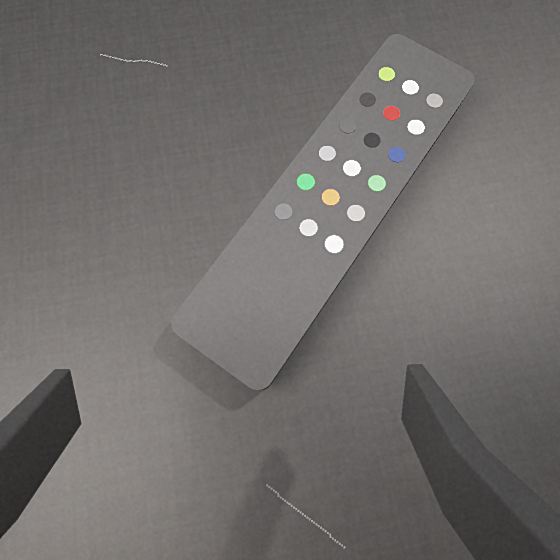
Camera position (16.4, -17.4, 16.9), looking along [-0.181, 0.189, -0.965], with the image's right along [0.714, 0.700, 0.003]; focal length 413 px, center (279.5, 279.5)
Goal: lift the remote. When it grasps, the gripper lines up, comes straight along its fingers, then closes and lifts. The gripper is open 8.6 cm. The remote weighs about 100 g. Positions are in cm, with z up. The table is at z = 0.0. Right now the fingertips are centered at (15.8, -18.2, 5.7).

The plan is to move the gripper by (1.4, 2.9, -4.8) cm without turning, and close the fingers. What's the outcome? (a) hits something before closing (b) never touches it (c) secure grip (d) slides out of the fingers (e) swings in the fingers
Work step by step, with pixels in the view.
Open fingertips: (219, 365) and (444, 362)
Their height above the table: 0.9 cm
Way in: a finger hits the remote at (216, 361).
Answer: a

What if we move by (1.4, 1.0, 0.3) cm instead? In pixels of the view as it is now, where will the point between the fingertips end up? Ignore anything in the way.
(305, 404)
